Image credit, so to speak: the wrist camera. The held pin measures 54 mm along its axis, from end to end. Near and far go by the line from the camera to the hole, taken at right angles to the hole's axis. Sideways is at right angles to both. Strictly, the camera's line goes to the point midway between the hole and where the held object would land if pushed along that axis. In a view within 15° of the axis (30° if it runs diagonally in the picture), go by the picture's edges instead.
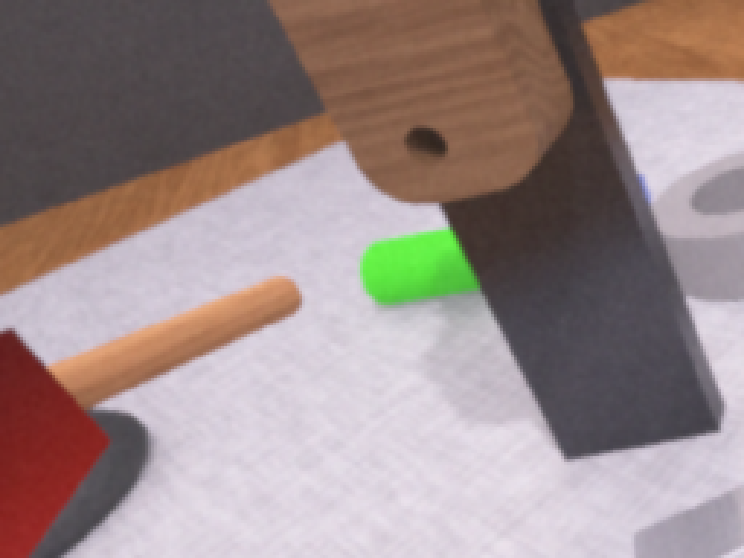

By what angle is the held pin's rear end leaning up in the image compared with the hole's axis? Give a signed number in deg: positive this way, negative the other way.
16

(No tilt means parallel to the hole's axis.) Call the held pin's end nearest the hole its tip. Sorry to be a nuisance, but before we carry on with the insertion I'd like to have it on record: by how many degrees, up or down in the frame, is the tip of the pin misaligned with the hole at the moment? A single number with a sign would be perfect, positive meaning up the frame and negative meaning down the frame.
-16°

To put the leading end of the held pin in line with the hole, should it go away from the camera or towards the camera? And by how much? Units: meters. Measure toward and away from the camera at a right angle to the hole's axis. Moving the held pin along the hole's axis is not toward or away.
away, 0.0040 m

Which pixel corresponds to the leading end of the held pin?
x=283, y=296

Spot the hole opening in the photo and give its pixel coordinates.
x=425, y=145

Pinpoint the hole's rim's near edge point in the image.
x=439, y=132

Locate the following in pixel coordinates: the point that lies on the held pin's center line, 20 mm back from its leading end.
x=89, y=378

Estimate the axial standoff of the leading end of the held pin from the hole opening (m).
0.0433 m

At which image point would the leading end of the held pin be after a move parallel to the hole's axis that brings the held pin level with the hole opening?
x=452, y=139
